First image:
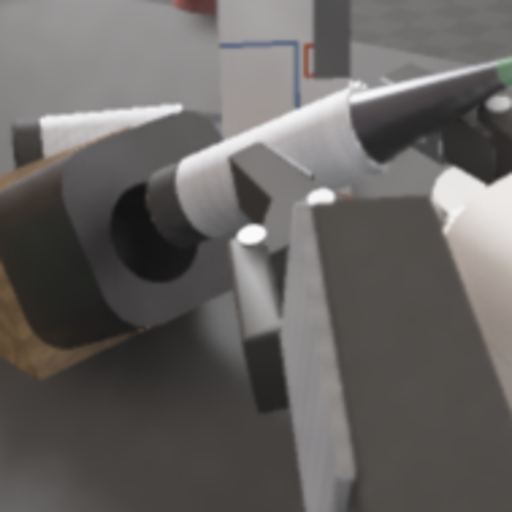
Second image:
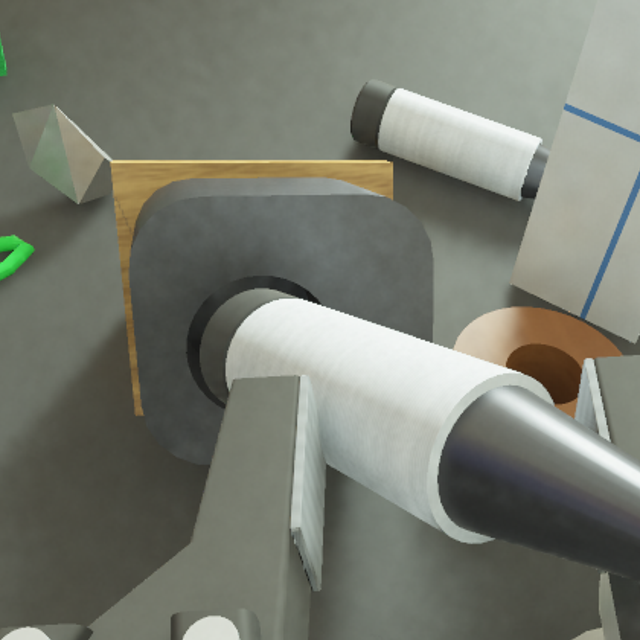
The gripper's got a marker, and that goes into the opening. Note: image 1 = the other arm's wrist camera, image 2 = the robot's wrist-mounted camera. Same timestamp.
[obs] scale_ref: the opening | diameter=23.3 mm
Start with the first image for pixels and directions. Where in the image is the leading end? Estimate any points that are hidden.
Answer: (170, 210)
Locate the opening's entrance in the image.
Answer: (155, 232)
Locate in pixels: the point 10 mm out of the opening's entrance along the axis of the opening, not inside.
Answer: (179, 223)
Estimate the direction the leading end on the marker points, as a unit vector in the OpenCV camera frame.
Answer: [-0.75, 0.31, 0.59]
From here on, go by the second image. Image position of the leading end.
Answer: (255, 348)
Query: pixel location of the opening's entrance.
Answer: (262, 348)
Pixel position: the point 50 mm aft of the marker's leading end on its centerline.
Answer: (490, 456)
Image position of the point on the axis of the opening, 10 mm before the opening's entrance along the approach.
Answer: (270, 365)
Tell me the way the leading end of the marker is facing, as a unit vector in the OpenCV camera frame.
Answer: [-0.63, -0.24, 0.73]
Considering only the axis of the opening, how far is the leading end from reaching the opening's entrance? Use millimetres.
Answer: 12.1 mm
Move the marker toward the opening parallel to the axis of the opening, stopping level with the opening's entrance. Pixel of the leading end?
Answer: (246, 329)
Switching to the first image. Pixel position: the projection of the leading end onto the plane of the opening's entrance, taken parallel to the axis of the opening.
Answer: (141, 222)
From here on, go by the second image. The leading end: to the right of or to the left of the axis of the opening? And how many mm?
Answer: left, 1.0 mm
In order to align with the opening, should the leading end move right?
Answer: yes
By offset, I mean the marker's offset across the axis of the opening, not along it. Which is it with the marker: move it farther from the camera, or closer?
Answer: Move it farther from the camera, 3.9 mm.
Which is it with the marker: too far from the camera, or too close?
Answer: Too close to the camera, 3.9 mm.
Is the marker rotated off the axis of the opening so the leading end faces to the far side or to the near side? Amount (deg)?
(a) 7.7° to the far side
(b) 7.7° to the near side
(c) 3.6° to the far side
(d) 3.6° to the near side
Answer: b
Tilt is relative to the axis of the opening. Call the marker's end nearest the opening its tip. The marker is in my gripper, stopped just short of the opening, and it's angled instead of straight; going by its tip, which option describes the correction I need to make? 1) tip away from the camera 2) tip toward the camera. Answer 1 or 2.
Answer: 1
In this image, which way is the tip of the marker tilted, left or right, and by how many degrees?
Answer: Left, 20.0 degrees
